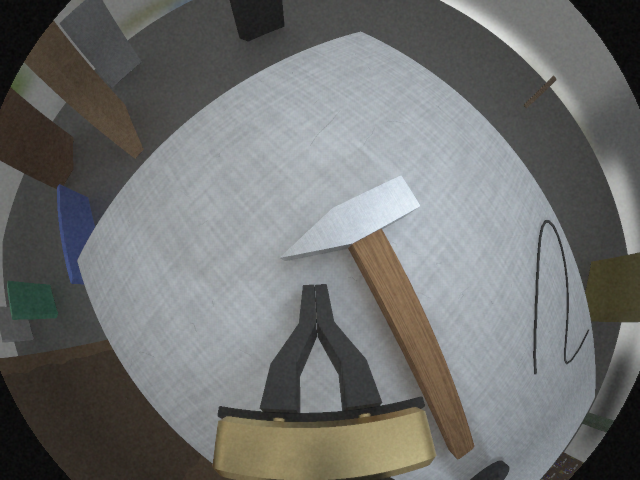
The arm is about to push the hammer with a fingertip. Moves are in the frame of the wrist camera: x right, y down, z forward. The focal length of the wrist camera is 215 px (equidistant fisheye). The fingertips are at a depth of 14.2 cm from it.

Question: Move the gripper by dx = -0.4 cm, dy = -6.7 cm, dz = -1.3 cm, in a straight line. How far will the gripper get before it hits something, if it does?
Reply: About 2.1 cm
